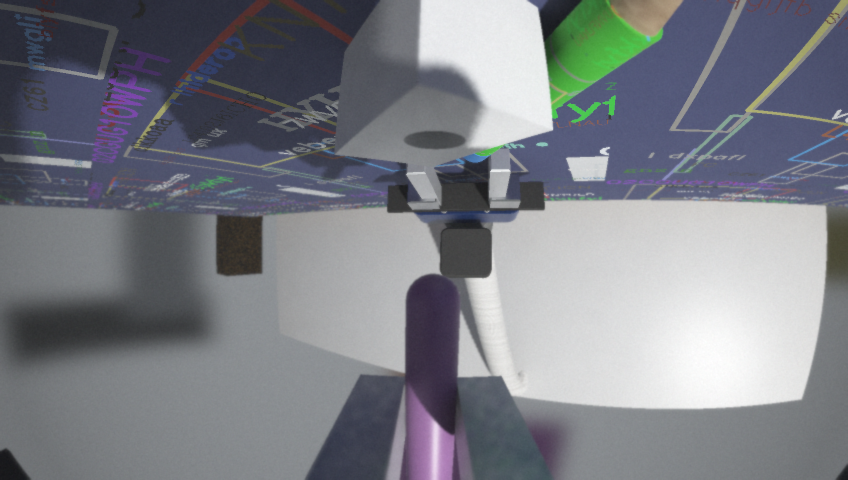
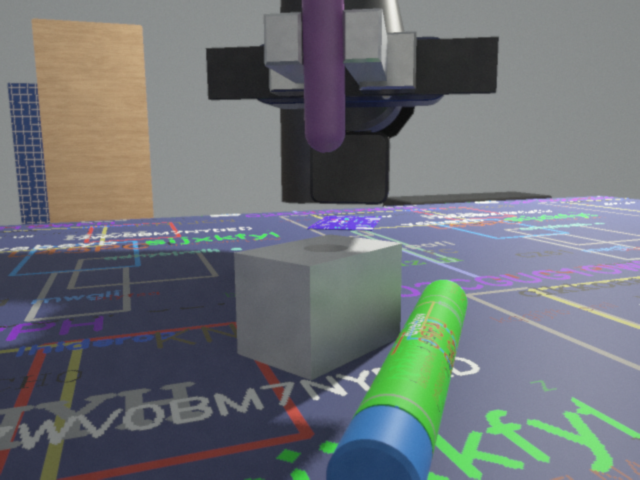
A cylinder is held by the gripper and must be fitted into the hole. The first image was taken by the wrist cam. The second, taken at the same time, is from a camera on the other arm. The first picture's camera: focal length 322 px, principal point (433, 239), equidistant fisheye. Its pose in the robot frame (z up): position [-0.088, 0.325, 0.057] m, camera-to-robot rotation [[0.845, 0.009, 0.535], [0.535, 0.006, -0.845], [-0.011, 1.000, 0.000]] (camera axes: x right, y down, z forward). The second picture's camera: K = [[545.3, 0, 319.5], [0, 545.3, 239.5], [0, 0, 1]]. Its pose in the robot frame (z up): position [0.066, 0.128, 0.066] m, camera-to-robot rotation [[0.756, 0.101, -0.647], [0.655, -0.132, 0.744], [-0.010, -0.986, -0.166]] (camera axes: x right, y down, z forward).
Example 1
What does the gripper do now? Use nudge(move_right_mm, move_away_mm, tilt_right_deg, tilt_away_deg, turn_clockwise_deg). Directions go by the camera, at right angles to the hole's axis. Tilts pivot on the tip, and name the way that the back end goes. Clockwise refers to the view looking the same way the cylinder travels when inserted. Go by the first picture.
nudge(-0.1, -0.1, 1, 1, 0)
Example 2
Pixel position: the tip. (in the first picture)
(433, 274)
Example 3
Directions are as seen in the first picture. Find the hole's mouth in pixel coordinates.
(434, 140)
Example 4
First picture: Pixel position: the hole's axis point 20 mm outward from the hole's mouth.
(433, 225)
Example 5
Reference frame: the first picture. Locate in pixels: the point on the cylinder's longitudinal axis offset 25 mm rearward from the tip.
(431, 375)
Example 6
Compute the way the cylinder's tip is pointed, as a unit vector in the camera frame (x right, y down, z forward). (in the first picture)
[0.02, -1.00, 0.01]
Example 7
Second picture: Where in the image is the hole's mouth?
(325, 248)
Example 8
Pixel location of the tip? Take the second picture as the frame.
(325, 152)
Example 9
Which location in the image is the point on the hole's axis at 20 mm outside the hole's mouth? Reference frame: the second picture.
(325, 187)
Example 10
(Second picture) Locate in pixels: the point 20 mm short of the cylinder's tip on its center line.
(324, 87)
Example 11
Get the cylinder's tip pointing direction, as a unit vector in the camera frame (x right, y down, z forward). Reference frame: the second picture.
[0.02, 0.99, 0.15]
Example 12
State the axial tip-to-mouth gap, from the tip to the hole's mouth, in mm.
31.3 mm
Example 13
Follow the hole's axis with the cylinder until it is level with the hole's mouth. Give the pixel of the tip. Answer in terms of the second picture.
(326, 248)
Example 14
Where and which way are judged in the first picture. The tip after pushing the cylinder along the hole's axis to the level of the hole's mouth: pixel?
(435, 141)
